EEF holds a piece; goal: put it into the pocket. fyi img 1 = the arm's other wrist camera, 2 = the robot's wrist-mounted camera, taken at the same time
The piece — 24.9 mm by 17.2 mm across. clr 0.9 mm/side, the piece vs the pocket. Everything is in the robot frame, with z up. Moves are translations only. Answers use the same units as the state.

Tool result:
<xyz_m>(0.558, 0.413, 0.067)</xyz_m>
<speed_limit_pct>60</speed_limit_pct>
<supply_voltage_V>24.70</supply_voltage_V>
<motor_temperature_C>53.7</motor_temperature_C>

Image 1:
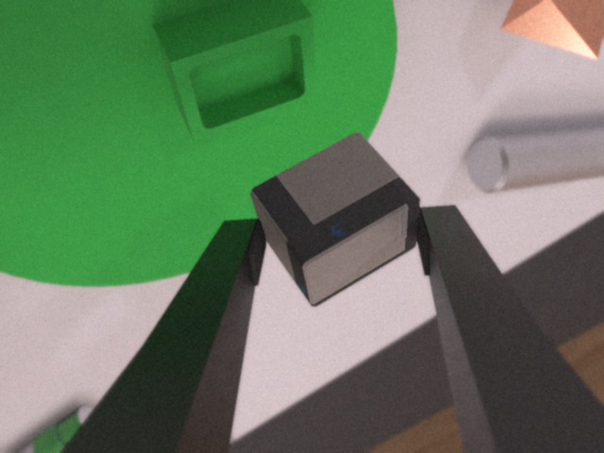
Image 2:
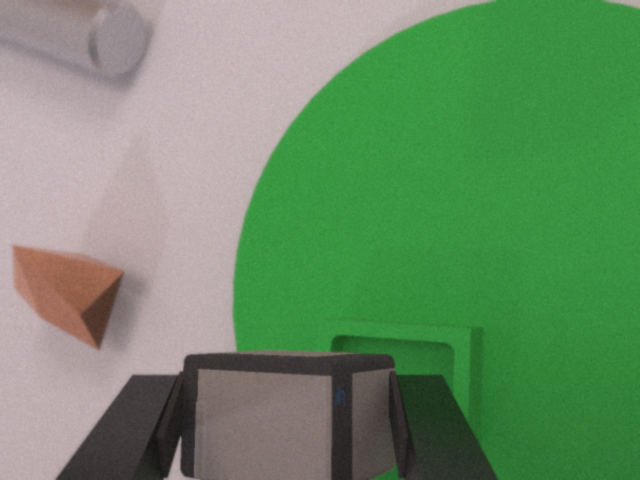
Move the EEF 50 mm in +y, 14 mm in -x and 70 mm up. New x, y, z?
(0.544, 0.463, 0.137)
